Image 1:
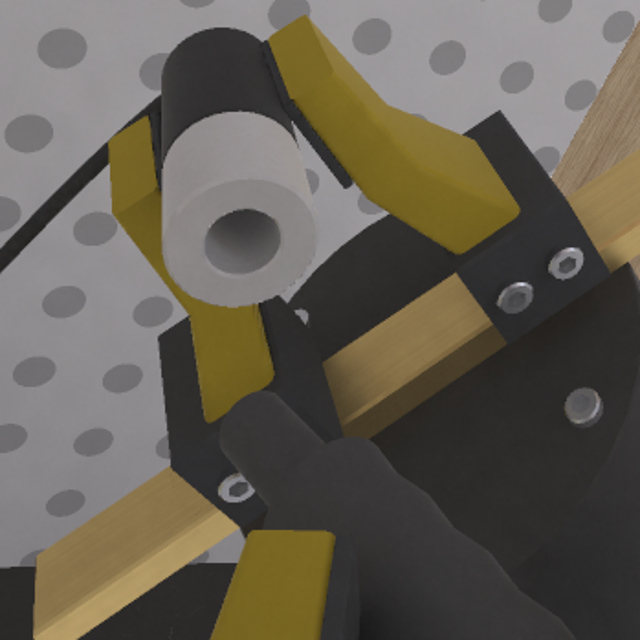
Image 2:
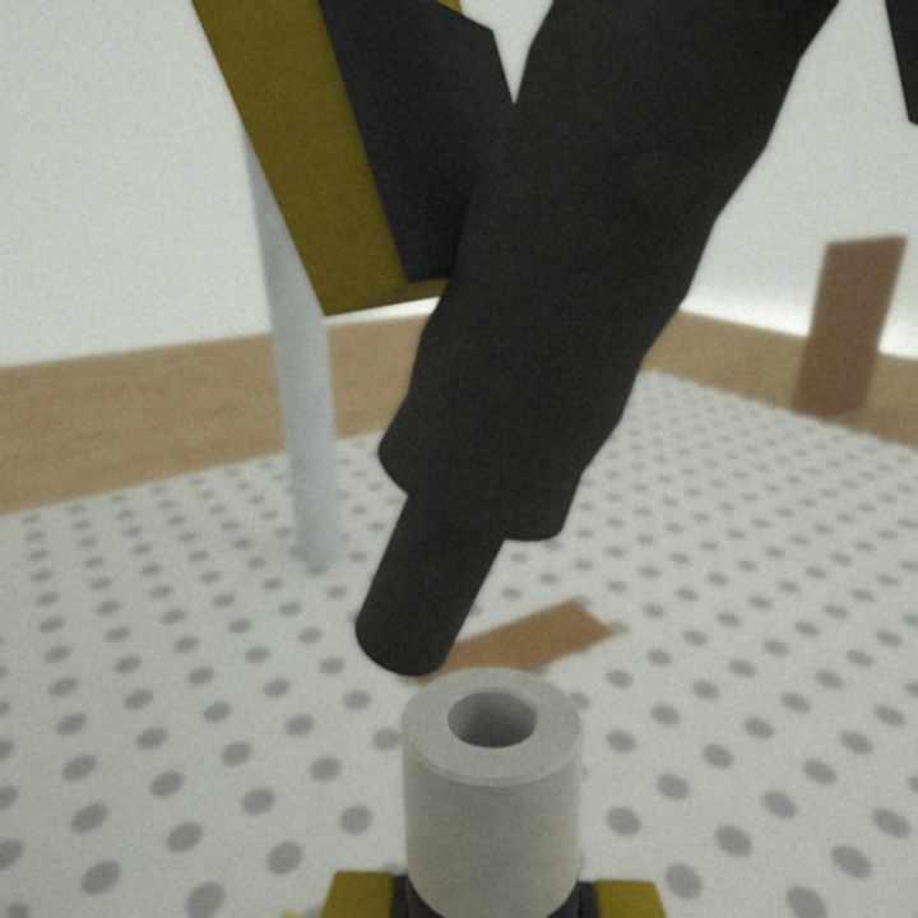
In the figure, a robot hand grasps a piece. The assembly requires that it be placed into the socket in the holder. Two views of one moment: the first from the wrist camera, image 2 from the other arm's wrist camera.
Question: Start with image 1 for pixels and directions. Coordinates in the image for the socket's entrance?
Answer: (243, 243)
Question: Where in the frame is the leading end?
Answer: (250, 423)
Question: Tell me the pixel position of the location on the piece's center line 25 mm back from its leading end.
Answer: (422, 612)
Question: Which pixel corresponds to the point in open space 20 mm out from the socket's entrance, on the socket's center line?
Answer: (263, 389)
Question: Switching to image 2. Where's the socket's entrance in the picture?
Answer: (491, 715)
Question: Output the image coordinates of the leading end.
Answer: (400, 641)
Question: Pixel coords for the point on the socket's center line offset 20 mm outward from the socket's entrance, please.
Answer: (490, 482)
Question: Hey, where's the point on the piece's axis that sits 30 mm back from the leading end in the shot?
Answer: (610, 177)
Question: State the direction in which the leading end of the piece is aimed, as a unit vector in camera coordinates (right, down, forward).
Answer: [-0.37, 0.85, 0.39]
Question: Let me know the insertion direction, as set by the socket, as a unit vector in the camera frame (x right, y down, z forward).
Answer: [0.02, 0.96, 0.27]
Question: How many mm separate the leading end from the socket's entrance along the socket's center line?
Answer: 11.9 mm
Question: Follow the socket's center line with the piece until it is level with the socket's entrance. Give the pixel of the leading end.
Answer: (406, 794)
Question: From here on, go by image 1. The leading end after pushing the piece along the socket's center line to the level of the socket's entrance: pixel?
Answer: (240, 335)
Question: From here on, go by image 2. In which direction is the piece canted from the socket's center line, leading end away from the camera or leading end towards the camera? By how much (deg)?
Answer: Away, 10°
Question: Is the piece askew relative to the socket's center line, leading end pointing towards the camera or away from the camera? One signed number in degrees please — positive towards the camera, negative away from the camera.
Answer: -10
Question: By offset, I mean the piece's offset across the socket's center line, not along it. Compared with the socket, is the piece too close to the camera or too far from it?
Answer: Too close
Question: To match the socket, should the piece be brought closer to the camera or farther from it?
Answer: Farther
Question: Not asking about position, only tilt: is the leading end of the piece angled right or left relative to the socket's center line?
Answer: Left
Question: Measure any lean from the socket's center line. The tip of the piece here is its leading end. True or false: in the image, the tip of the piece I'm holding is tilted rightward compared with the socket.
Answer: False
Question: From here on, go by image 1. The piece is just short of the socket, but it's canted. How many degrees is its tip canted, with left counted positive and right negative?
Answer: +24°
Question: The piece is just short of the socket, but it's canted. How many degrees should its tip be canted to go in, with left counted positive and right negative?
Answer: -24°
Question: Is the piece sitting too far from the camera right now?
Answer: Yes
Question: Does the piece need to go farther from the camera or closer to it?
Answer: Closer to the camera, by 10.6 mm.
